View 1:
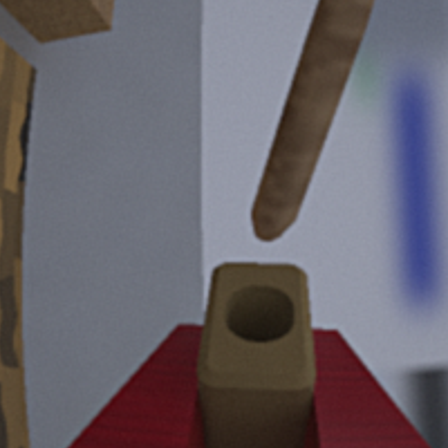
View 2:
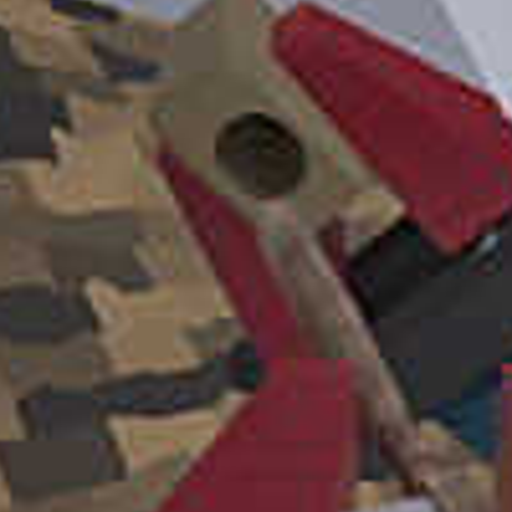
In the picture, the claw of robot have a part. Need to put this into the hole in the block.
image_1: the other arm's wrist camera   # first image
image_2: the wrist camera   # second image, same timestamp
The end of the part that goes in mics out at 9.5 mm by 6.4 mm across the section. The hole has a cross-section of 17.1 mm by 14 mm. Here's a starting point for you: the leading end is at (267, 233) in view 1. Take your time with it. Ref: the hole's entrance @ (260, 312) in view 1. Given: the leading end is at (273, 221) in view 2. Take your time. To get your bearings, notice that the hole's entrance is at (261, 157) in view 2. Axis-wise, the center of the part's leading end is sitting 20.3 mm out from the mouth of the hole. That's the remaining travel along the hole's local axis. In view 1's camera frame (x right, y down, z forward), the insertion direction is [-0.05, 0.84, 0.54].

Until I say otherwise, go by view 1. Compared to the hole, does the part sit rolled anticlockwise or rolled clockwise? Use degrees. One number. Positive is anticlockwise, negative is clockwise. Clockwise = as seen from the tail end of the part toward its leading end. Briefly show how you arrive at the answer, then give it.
Across its leading end, its midline runs from (259, 228) to (276, 239)
Matched to the hole, that would run from (257, 231) to (278, 236)
So it's rolled about 39° clockwise
Answer: -39
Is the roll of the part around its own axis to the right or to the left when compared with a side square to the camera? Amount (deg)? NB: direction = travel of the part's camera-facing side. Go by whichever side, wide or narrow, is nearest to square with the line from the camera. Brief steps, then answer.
Across its leading end, its midline runs from (259, 228) to (276, 239)
Square to the camera, that would run from (257, 230) to (278, 237)
So it's rolled about 29° to the left
Answer: Left, 29°
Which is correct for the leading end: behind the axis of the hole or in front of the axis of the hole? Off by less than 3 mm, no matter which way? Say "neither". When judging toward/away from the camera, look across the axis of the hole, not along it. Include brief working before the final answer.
View 1: leading end at (267, 233), hole at (260, 312)
View 2: leading end at (273, 221), hole at (261, 157)
Let g be the gap along the axis, d the offset away from view 1's camera, and s the offset to the right in view 1
s ≈ 0.9 mm
In view 1 it looks 13.7 mm out along the axis: 0.74 g + 0.68 d = 13.7
In view 2 it looks 9.8 mm out along the axis: 0.45 g - 0.67 d - 0.59 s = 9.8
Solving: g = 20.2 mm, d = -1.8 mm
Answer: neither
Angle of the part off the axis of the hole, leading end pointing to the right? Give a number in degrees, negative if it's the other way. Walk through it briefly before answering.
Leading end at (267, 233)
30 mm back along its center line: (322, 73)
If it were straight, that would be at (275, 65)
The difference has a component of 47.0 px to the right
At about 6.72 px/mm, that's 47.0 / 6.72 = 7.0 mm
Its tail end leans asin(7.0 / 30) = 13° that way, so its leading end points to the left
Answer: -13
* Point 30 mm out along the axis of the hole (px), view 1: (265, 179)
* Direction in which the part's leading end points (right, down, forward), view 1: [-0.28, 0.80, 0.52]
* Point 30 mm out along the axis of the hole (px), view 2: (262, 250)
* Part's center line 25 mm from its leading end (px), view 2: (310, 287)
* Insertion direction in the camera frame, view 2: [-0.17, -0.45, 0.88]
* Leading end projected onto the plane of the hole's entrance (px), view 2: (271, 160)
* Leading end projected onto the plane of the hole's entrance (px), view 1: (264, 318)
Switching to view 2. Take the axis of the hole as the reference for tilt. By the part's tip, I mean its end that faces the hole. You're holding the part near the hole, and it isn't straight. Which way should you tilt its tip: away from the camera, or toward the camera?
toward
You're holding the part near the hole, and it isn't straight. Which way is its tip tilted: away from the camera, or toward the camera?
away
